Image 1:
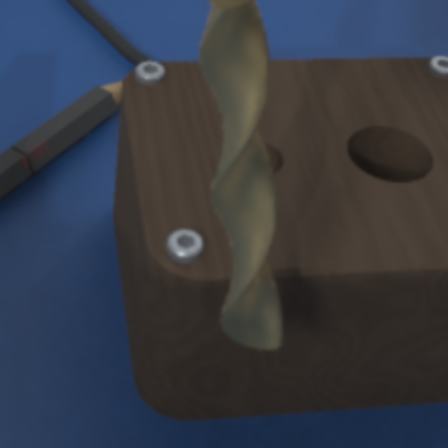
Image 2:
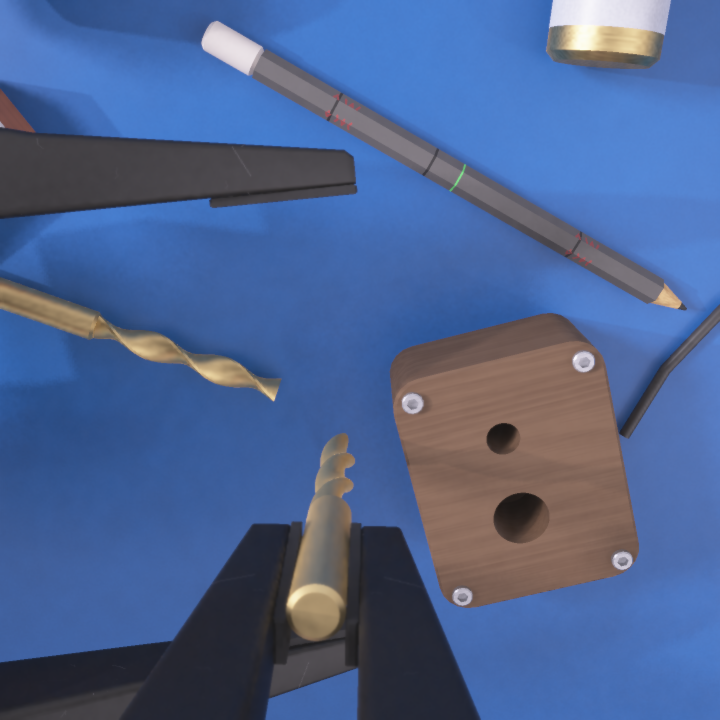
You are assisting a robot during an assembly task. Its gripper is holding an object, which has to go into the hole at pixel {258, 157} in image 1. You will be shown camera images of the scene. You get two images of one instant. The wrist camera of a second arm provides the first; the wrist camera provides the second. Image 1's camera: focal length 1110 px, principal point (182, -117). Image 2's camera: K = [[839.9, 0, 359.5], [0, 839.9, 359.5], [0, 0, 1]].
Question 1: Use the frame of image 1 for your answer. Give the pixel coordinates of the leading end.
(252, 335)

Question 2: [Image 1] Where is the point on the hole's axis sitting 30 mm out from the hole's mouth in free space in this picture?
(279, 7)

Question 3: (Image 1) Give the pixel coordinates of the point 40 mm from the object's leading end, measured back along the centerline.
(236, 88)

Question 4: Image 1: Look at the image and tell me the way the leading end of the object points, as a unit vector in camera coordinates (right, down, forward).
[0.07, 0.90, 0.42]

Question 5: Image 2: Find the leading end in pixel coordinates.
(339, 447)

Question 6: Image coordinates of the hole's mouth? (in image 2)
(503, 438)

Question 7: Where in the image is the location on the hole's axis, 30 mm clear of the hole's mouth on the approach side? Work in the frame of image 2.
(524, 489)

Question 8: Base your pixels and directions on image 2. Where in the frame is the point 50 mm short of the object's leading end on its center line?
(330, 509)

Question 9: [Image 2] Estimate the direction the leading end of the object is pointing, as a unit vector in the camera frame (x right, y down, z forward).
[0.01, -0.13, 0.99]

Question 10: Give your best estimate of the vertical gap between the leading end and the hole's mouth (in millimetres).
4.5 mm

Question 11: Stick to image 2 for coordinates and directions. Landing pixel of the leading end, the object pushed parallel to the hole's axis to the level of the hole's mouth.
(340, 441)

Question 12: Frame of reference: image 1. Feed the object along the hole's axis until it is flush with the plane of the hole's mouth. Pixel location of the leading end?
(248, 359)

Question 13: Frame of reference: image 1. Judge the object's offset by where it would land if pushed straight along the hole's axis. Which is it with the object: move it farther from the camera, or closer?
Move it farther from the camera, 41.9 mm.

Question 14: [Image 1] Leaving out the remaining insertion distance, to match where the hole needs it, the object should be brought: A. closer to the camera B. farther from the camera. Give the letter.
B

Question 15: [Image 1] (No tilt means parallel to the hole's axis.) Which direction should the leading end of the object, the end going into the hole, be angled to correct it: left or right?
left

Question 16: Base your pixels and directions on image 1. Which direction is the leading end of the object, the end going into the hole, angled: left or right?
right
